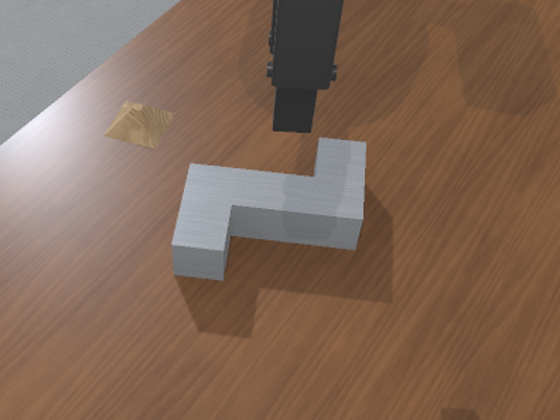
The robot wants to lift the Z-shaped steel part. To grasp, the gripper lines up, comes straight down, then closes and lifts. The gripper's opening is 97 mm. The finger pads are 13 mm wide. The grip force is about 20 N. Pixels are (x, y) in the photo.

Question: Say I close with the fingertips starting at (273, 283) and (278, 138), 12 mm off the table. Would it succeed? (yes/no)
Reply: yes
